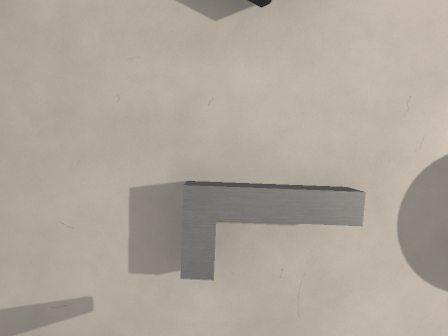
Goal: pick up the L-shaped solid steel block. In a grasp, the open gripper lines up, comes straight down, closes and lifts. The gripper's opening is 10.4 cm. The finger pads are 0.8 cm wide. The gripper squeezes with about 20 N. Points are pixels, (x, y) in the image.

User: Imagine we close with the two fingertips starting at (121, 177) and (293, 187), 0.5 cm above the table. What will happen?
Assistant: A finger hits the L-shaped solid steel block on the way in.
